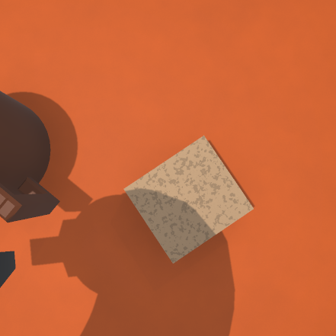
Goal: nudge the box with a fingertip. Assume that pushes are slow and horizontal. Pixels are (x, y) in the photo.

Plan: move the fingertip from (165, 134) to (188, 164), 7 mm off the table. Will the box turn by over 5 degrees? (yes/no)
yes
